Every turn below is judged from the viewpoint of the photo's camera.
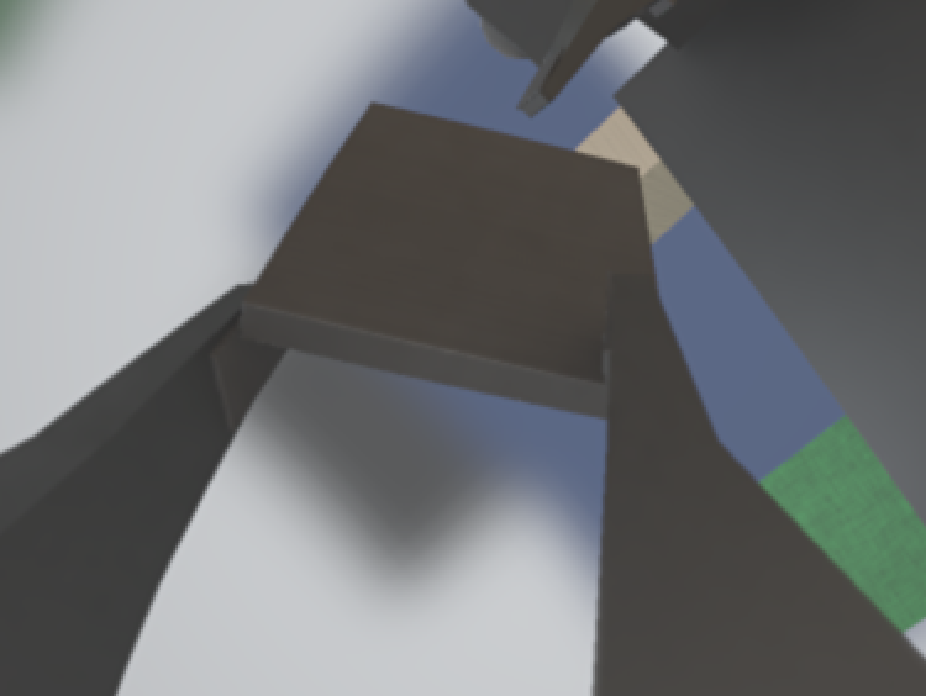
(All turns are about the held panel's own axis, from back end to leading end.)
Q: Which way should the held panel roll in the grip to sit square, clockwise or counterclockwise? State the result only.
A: Counterclockwise
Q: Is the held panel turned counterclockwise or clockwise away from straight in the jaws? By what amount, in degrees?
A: Clockwise, 18°
